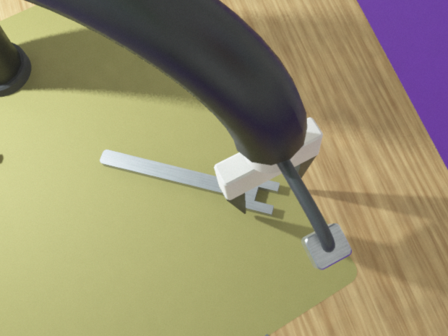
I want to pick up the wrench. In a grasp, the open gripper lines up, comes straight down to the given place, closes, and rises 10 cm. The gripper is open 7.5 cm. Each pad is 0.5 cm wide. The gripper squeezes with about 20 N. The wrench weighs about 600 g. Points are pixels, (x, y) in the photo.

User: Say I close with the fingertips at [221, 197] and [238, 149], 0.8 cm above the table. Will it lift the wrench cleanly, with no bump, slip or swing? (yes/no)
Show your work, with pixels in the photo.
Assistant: Way in: clear.
The fingers overlap it by 0.4 cm from their tips.
Width at the pads: 2.1 cm
Once gripped, the pads press on it about 10° from head-on.
Weight: about 600 g
Center of mass: [195, 180], 4.3 cm horizontally from the middle of where it's gripped
That's more twist than the pads can resist.
Answer: no
